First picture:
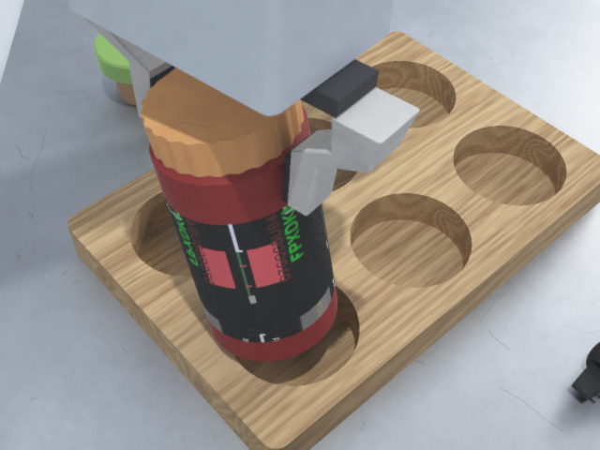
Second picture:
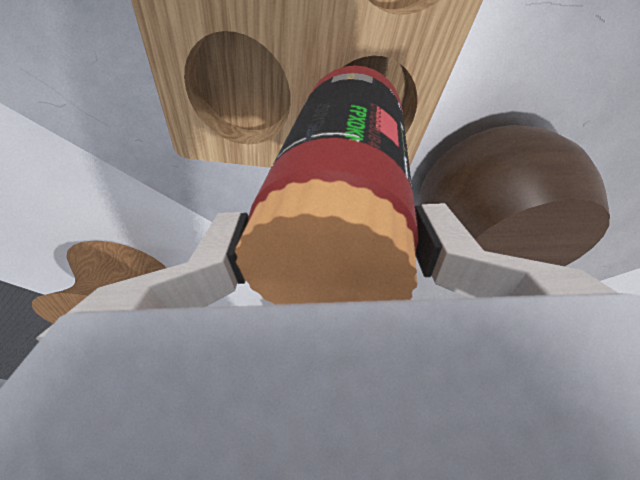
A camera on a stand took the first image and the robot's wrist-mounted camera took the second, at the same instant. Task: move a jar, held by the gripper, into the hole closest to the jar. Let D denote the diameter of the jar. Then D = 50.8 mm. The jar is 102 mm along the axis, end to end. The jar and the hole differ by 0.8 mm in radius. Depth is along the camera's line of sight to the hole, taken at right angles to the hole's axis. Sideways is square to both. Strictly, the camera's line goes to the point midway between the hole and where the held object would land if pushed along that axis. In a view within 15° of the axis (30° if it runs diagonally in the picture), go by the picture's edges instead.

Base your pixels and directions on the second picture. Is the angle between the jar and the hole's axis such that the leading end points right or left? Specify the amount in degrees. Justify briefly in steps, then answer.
Leading end at x=352, y=120
50 mm back along its center line: x=342, y=172
If it were straight, that would be at x=364, y=172
The difference has a component of 21.1 px left
At about 2.53 px/mm, that's 21.1 / 2.53 = 8.3 mm
Its back end leans asin(8.3 / 50) = 10° that way, so its leading end points right
Final answer: Right, 10 degrees
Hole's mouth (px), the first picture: x=293, y=326
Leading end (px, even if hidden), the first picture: x=273, y=311
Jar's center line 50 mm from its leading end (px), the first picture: x=250, y=219
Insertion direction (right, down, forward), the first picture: [0.00, 0.64, 0.77]
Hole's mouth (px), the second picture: x=367, y=113
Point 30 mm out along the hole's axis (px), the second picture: x=376, y=139
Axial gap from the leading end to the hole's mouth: 4.3 mm
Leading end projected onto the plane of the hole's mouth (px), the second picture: x=351, y=116
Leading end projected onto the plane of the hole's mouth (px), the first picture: x=274, y=317
